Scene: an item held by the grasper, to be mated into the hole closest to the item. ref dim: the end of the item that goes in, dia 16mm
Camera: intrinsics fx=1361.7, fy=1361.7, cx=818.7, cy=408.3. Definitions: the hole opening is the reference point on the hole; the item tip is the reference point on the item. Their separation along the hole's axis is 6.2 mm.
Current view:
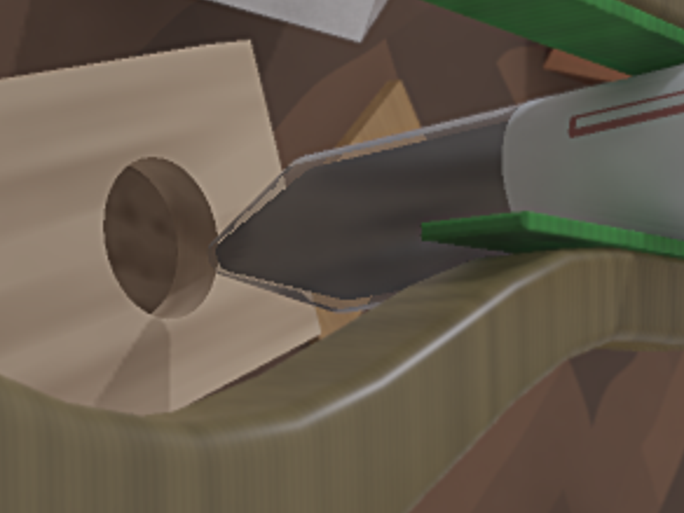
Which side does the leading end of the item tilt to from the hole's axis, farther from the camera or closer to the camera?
farther
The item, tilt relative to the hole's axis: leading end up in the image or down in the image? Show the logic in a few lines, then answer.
Leading end at (222, 257)
50 mm back along its center line: (641, 168)
If it were straight, that would be at (674, 229)
The difference has a component of 61.7 px up in the image
At about 10.9 px/mm, that's 61.7 / 10.9 = 5.7 mm
Its rear end leans asin(5.7 / 50) = 7° that way, so its leading end points down in the image
Answer: down
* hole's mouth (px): (164, 238)
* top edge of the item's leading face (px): (218, 238)
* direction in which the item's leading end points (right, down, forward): [-0.92, 0.12, 0.37]
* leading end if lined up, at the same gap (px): (215, 235)
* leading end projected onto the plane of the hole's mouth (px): (171, 260)
